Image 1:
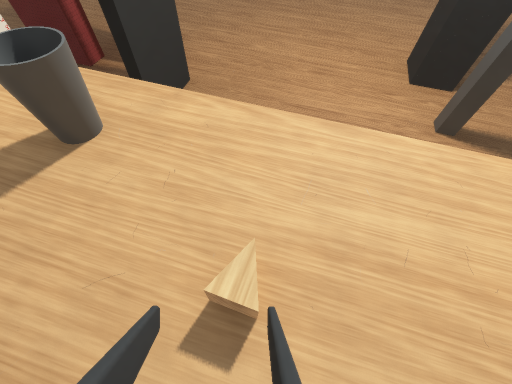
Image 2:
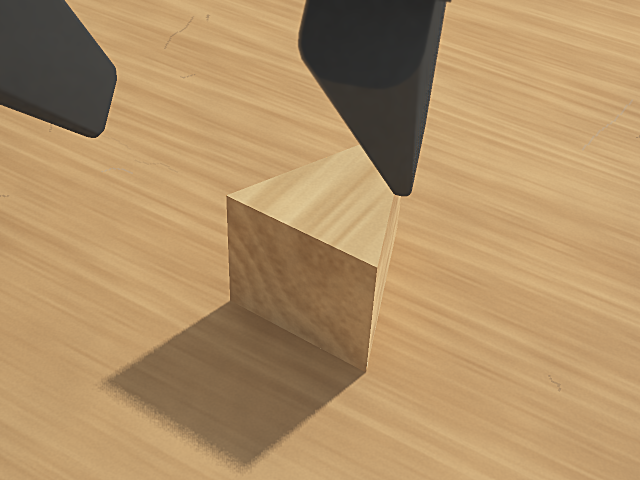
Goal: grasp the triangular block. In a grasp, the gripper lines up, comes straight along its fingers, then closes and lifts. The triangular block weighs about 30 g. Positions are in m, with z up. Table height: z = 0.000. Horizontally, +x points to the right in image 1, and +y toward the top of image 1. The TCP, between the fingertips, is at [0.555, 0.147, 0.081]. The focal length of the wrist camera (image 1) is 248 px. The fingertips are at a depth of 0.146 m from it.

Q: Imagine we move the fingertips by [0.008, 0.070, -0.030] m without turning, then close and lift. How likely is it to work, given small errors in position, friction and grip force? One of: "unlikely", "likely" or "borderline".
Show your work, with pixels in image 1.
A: Open fingertips: [198, 230] and [272, 231]
Their height above the table: 0.051 m
Way in: clear.
Between the pads: nothing. They close 0.008 m short of it.
Answer: unlikely
